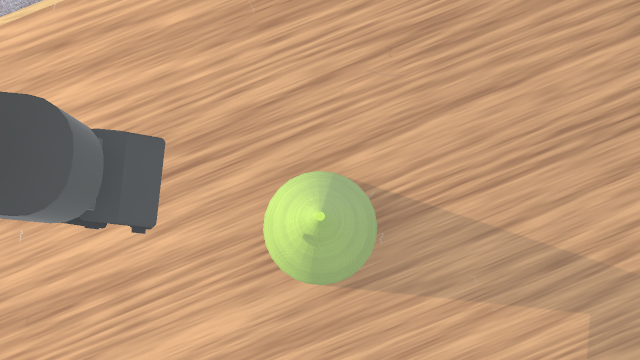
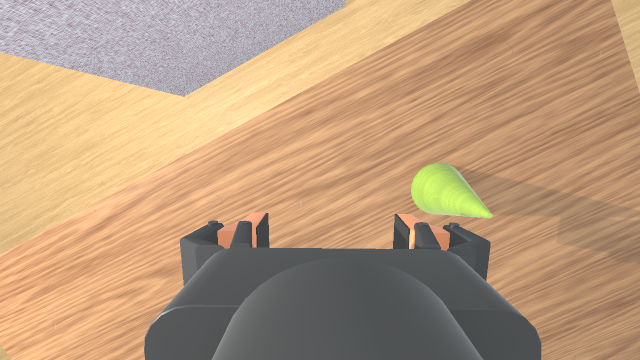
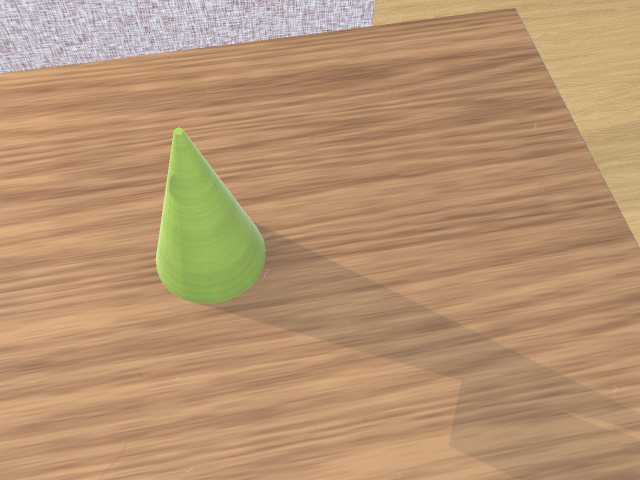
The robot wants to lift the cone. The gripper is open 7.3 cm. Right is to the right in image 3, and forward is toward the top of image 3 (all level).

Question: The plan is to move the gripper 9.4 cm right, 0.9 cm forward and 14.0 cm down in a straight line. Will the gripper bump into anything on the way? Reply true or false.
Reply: true
